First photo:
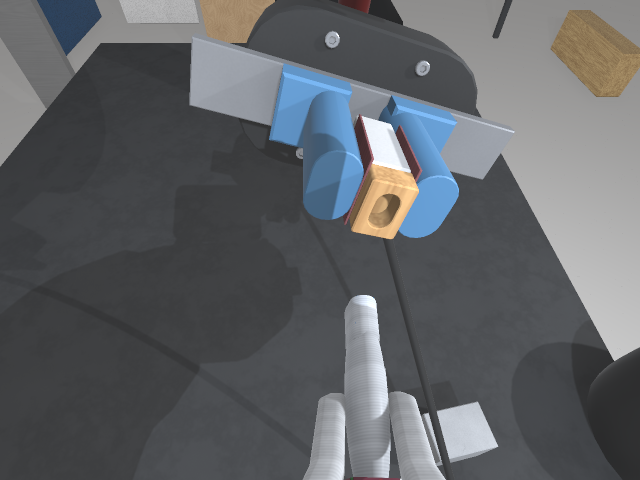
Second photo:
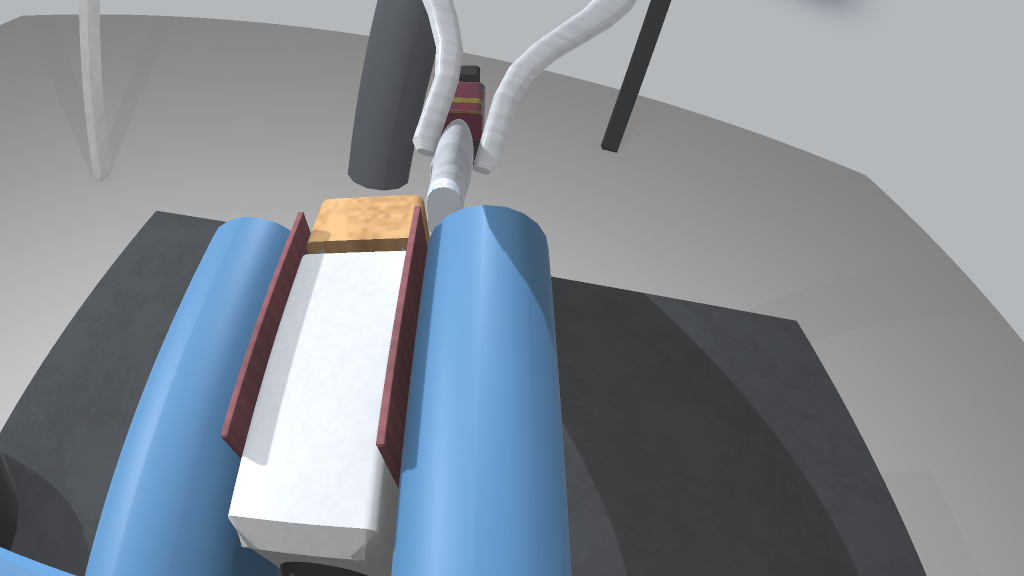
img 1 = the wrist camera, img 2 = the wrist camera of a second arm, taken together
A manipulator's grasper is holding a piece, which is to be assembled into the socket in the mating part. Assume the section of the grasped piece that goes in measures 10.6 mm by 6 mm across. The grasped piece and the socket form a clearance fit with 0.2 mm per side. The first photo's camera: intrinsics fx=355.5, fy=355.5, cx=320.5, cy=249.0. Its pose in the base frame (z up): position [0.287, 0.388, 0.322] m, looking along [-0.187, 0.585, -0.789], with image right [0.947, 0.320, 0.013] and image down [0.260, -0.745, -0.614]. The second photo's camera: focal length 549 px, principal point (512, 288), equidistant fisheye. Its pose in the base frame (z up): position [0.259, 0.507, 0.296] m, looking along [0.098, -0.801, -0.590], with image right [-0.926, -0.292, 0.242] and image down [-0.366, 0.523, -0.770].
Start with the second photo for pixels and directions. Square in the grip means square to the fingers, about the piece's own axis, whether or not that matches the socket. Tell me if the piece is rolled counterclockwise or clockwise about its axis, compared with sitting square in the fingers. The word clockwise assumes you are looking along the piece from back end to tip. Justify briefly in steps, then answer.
Across its tip, its midline runs from (427, 213) to (460, 214)
Square in the fingers, that would run from (427, 208) to (459, 218)
So it's rolled about 17° clockwise
Final answer: Clockwise

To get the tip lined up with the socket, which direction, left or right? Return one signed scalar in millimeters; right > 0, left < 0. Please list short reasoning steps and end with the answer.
Tip at (443, 213), socket at (383, 247)
Gap along the axis ≈ 21.7 mm
Pushed straight in, it lands at (432, 310)
Its miss has a component of 58.0 px right
Scale that way ≈ 7.38 px/mm
Offset = 58.0 / 7.38 = 7.9 mm
Final answer: -7.9

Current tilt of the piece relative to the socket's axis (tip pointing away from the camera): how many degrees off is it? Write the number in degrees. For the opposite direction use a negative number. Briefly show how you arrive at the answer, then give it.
Tip at (443, 213)
50 mm back along its center line: (463, 115)
If it were straight, that would be at (461, 83)
The difference has a component of 29.8 px away from the camera
At about 3.54 px/mm, that's 29.8 / 3.54 = 8.4 mm
Its back end leans asin(8.4 / 50) = 10° that way, so its tip points toward the camera
Final answer: -10

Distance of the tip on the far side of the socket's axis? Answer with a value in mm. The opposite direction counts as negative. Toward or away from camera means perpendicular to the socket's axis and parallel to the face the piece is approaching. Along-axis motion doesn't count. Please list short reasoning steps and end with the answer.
The second photo: tip at (443, 213), socket at (383, 247)
The first photo: tip at (359, 305), socket at (384, 212)
Let g be the gap along the axis, d the offset away from the second photo's camera, and s the offset to the right in the second photo
s ≈ 7.9 mm
In the second photo it looks 7.9 mm out along the axis: 0.7 g - 0.71 d + 0.06 s = 7.9
In the first photo it looks 19.4 mm out along the axis: 0.62 g + 0.74 d - 0.26 s = 19.4
Solving: g = 21.6 mm, d = 10.9 mm
Final answer: 10.9

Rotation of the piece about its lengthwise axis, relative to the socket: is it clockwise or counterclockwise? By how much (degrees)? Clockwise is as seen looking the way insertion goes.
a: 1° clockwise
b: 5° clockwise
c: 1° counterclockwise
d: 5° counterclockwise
d

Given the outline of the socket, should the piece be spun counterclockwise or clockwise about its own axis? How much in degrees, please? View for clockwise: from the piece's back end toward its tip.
Clockwise, 5°

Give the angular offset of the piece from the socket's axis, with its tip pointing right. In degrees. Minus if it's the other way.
-2
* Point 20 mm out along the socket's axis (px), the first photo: (399, 267)
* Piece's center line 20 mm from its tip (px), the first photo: (365, 394)
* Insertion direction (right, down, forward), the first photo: [-0.03, -0.68, 0.73]
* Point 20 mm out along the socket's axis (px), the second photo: (404, 159)
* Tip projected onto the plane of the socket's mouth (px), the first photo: (350, 243)
